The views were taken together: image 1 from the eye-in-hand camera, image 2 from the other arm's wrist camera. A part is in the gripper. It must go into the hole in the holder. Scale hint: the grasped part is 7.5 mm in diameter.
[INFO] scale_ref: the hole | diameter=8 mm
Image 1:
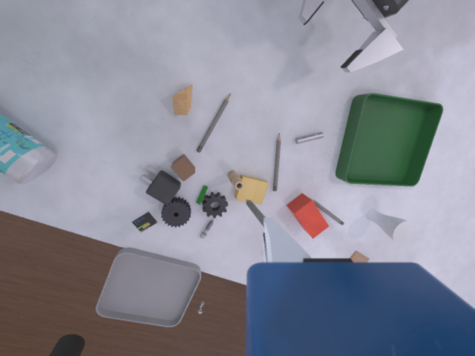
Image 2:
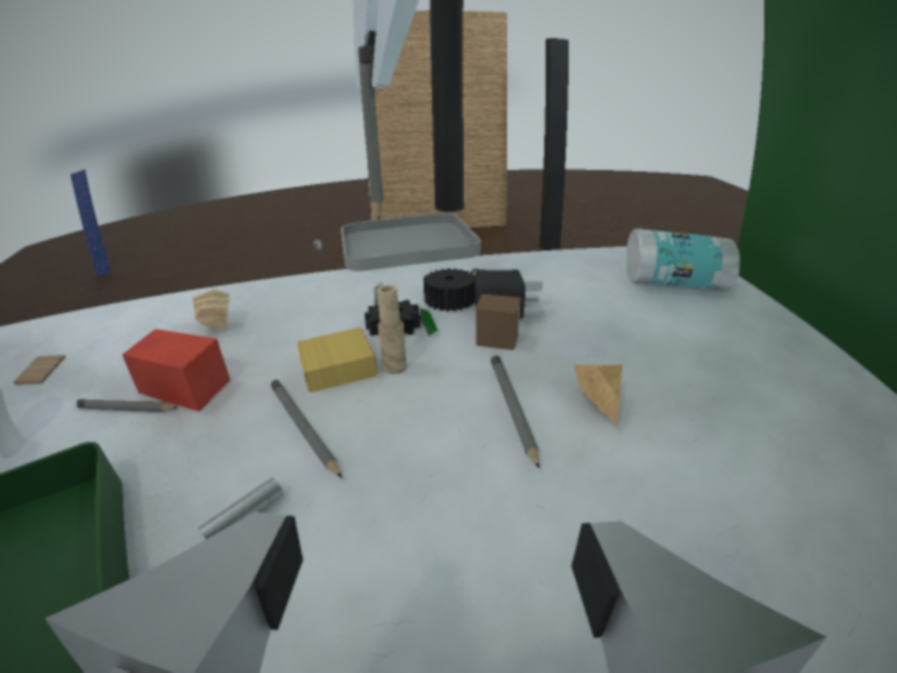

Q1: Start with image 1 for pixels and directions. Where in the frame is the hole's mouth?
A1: (239, 185)
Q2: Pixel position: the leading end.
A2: (246, 199)
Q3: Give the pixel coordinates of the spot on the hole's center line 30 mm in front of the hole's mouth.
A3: (244, 193)
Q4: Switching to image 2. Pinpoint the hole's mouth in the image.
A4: (387, 288)
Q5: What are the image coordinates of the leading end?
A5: (379, 220)
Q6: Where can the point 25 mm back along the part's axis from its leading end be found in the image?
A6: (375, 179)
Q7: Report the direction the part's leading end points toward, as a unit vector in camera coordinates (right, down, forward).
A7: [0.03, 0.83, 0.56]
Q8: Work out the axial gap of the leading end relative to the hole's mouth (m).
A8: 0.044 m
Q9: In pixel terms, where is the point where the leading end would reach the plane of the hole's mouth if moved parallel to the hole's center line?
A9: (385, 286)
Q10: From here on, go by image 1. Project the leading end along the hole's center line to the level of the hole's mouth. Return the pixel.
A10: (239, 188)
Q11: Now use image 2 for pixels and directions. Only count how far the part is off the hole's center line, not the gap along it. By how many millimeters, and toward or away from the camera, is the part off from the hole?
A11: 3 mm away from the camera.
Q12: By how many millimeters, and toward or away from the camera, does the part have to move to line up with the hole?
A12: 3 mm toward the camera.
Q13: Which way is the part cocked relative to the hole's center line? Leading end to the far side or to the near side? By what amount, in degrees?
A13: Far side, 3°
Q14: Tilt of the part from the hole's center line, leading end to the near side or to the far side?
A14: Far side
